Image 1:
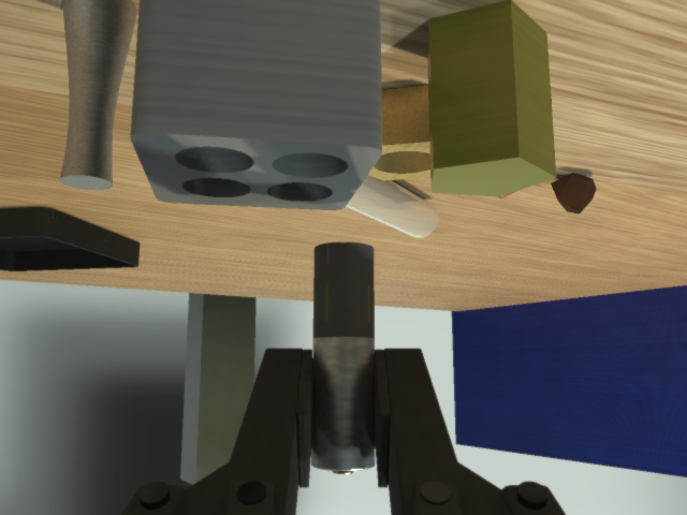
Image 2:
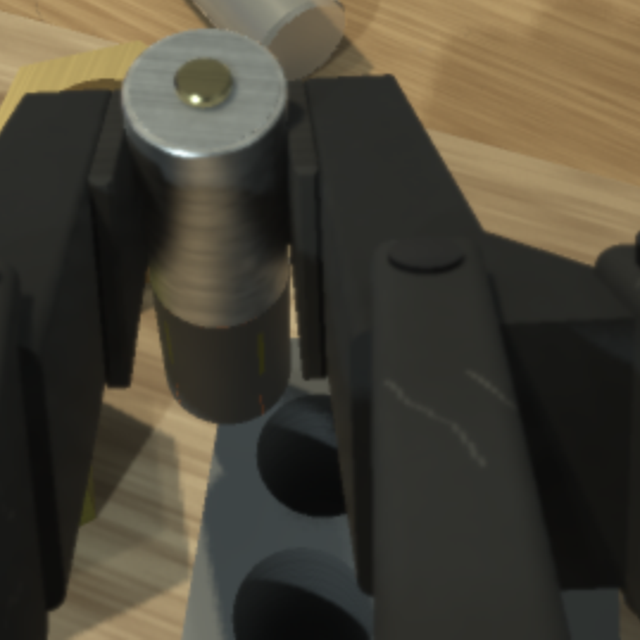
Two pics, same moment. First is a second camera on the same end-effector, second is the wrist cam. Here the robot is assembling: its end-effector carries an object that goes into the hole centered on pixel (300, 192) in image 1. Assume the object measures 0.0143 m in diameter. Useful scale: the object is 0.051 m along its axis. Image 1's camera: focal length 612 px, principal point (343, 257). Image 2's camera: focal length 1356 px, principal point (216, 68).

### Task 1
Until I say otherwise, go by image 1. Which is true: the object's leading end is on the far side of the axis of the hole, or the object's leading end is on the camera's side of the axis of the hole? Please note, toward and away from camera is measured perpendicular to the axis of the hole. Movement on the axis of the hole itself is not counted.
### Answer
Far side
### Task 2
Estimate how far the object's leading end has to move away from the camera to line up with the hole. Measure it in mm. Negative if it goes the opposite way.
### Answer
-5
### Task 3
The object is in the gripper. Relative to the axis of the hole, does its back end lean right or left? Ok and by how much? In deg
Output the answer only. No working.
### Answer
Left, 0.3°
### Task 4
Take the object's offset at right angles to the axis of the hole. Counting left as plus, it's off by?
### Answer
-10 mm
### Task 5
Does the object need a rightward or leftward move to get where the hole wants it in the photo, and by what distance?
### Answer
Leftward, 10 mm
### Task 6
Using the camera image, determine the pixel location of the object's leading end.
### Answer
(344, 247)
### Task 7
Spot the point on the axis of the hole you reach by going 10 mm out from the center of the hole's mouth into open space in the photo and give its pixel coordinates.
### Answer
(299, 234)
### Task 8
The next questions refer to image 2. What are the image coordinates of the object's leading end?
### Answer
(228, 367)
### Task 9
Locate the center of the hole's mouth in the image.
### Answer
(321, 454)
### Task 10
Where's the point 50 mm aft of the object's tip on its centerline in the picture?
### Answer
(203, 87)
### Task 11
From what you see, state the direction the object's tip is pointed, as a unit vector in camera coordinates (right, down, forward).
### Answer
[0.05, 0.65, 0.76]
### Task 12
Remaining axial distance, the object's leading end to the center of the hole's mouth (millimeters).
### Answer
12 mm
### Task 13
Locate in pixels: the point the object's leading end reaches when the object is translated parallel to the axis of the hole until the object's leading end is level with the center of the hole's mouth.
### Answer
(232, 415)
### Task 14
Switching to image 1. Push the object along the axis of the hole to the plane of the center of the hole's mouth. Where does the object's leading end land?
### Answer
(344, 198)
